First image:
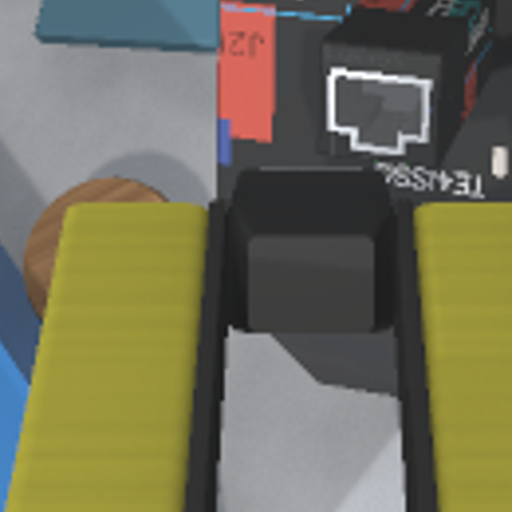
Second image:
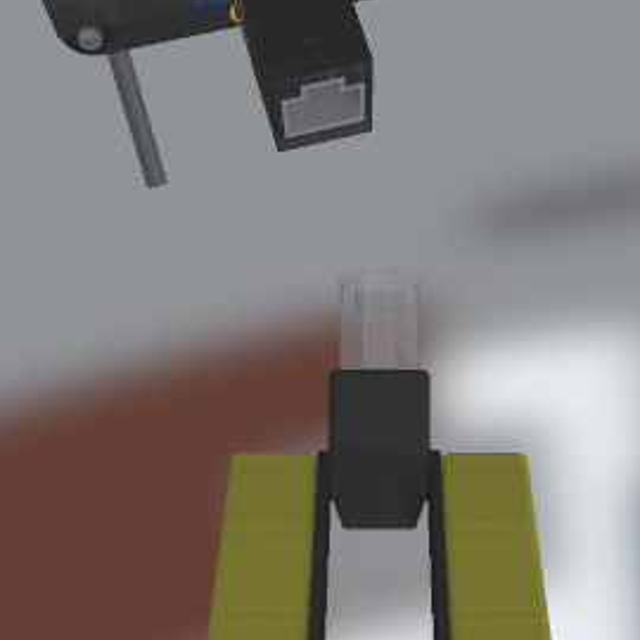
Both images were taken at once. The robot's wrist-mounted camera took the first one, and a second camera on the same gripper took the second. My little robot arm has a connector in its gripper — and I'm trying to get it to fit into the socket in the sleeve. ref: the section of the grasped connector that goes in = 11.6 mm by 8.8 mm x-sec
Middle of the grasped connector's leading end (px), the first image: (311, 195)
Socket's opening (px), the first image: (378, 105)
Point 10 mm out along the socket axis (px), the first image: (360, 129)
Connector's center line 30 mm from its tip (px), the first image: (311, 261)
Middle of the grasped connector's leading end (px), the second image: (379, 281)
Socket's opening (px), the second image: (324, 110)
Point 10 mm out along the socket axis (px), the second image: (340, 161)
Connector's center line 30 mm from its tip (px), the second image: (379, 475)
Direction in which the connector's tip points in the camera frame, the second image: [0.00, -1.00, 0.09]
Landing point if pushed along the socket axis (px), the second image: (324, 110)
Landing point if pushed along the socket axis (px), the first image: (378, 105)
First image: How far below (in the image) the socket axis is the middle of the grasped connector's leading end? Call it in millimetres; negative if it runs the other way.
0
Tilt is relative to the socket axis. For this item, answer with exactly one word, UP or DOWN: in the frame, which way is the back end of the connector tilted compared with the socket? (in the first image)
UP
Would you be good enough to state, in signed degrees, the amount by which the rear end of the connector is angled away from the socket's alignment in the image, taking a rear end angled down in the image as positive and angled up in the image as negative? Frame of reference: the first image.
-11°
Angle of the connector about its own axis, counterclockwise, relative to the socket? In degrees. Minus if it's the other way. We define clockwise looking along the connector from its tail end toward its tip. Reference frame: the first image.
3
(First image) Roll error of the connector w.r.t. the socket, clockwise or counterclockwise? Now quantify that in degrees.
Counterclockwise, 3 degrees
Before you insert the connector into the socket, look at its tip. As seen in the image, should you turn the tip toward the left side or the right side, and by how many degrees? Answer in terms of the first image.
The right side, 16 degrees
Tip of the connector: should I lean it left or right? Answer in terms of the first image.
Right.
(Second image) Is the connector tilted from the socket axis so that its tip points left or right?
Right
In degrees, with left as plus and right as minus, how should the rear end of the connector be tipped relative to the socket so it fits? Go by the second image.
-17°
